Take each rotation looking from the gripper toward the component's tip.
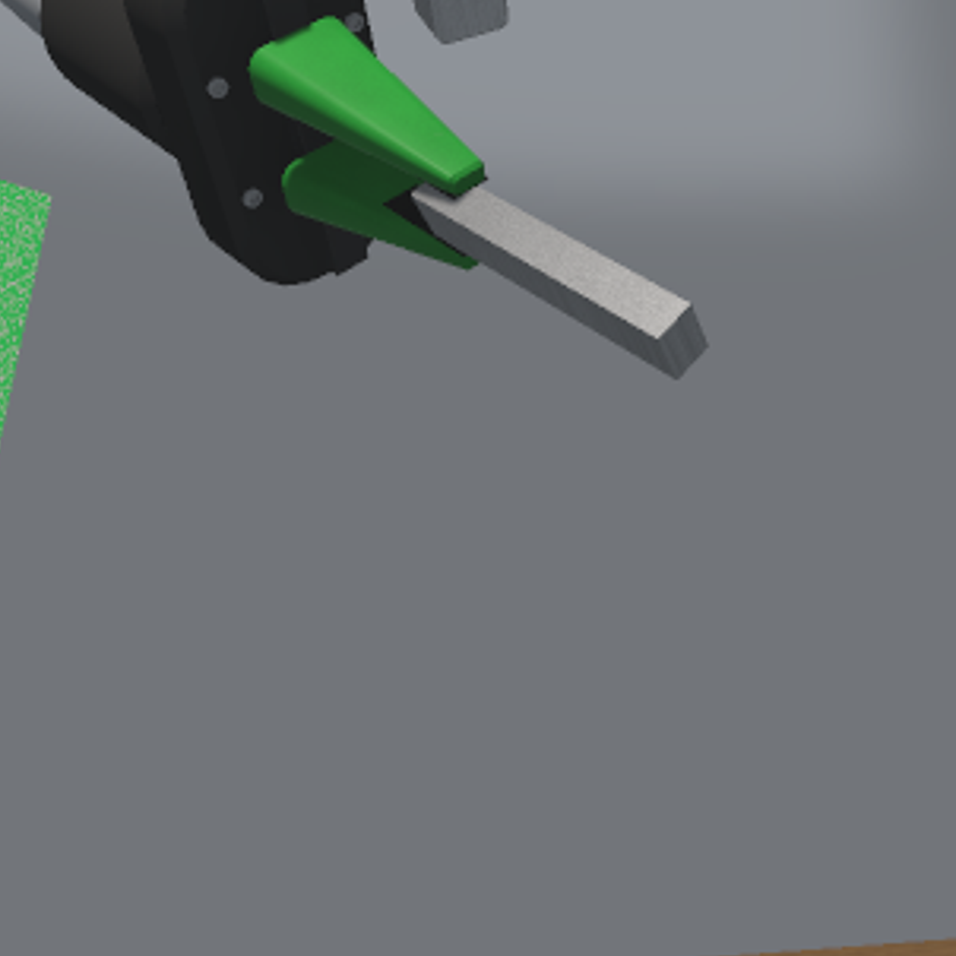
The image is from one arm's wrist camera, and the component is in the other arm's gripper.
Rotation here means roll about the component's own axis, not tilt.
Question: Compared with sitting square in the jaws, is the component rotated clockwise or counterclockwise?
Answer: clockwise
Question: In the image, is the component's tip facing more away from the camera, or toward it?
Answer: toward
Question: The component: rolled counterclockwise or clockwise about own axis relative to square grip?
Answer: clockwise
